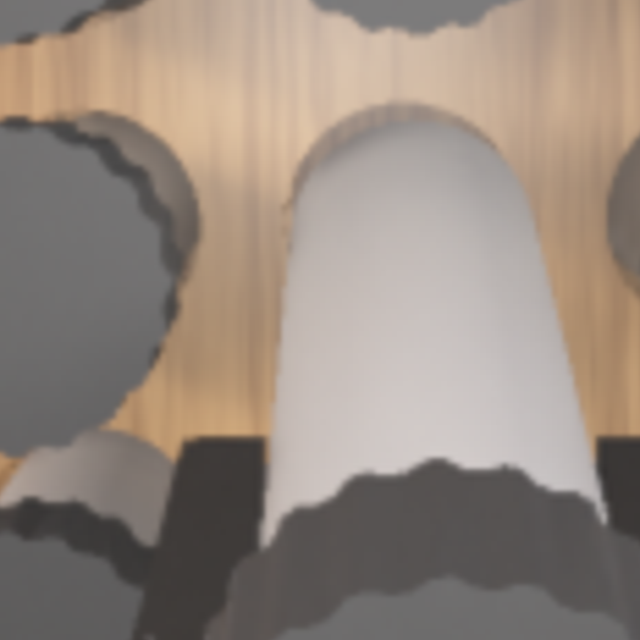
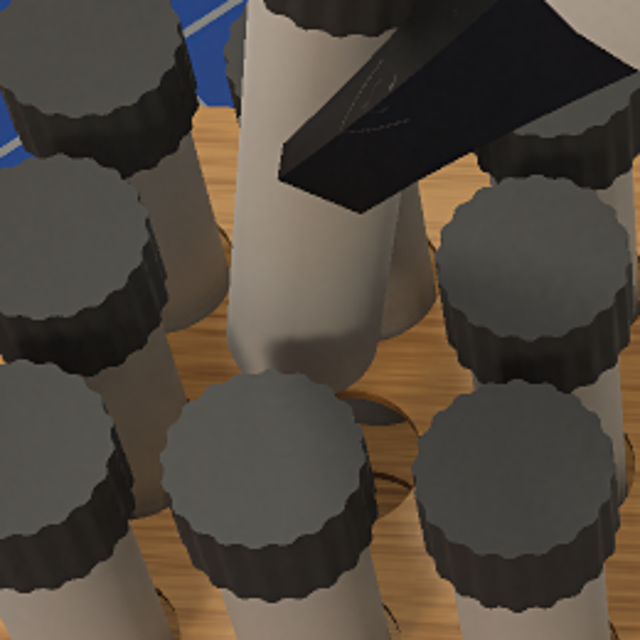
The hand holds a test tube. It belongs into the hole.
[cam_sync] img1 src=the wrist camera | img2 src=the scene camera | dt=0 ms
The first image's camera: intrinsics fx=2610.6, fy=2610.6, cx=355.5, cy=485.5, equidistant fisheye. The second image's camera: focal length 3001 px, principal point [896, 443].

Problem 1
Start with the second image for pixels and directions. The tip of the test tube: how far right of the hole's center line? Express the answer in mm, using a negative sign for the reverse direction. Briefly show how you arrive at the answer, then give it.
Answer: Tip at [302, 338], hole at [343, 458]
Gap along the axis ≈ 29.1 mm
Pushed straight in, it lands at [332, 457]
Its miss has a component of 10.5 px left
Scale that way ≈ 8.19 px/mm
Offset = 10.5 / 8.19 = 1.3 mm
=> -1.3
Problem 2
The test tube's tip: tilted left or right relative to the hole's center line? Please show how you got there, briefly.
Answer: Tip at [302, 338]
50 mm back along its center line: [328, 95]
If it were straight, that would be at [240, 85]
The difference has a component of 83.9 px right
At about 10.03 px/mm, that's 83.9 / 10.03 = 8.4 mm
Its tail end leans asin(8.4 / 50) = 10° that way, so its tip points left
=> left
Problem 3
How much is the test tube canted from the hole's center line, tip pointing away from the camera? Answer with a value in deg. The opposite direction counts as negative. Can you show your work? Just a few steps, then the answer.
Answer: Tip at [302, 338]
50 mm back along its center line: [328, 95]
If it were straight, that would be at [240, 85]
The difference has a component of 23.7 px toward the camera
At about 8.09 px/mm, that's 23.7 / 8.09 = 2.9 mm
Its tail end leans asin(2.9 / 50) = 3° that way, so its tip points away from the camera
=> +3
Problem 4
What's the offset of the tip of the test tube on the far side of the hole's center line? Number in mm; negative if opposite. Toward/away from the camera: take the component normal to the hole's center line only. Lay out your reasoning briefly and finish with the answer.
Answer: Tip at [302, 338], hole at [343, 458]
Gap along the axis ≈ 29.1 mm
Pushed straight in, it lands at [332, 457]
Its miss has a component of 3.7 px away from the camera
Scale that way ≈ 7.04 px/mm
Offset = 3.7 / 7.04 = 0.5 mm
=> +0.5
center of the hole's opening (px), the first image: [403, 221]
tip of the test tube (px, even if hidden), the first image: [412, 235]
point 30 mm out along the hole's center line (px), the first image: [411, 255]
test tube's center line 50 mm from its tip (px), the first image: [430, 483]
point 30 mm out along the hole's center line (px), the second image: [313, 335]
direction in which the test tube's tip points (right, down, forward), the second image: [-0.22, 0.46, 0.86]
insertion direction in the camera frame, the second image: [-0.05, 0.48, 0.88]
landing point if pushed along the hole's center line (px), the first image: [404, 204]
